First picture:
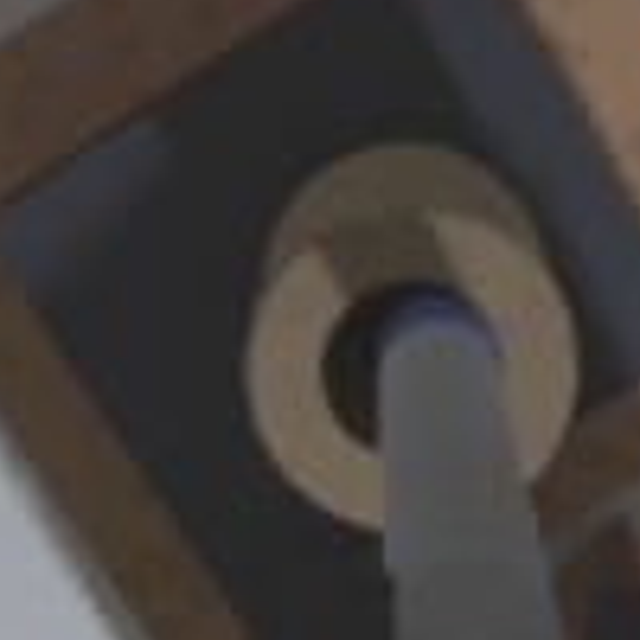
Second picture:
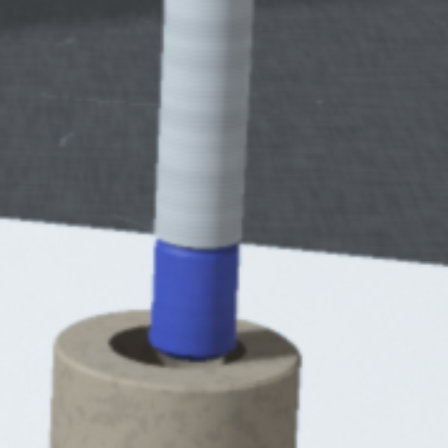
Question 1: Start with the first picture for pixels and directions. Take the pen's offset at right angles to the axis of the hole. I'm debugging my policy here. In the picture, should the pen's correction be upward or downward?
Downward

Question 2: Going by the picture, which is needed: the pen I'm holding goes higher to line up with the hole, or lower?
lower

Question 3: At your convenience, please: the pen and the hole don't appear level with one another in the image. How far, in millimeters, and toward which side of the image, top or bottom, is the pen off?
Toward the top, 1.4 mm

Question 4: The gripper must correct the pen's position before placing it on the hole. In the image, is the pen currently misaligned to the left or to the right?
To the right

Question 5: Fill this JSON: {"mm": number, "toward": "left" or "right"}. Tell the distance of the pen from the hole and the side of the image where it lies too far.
{"mm": 1.8, "toward": "right"}

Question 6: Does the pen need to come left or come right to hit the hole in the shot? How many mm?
Left, 1.8 mm
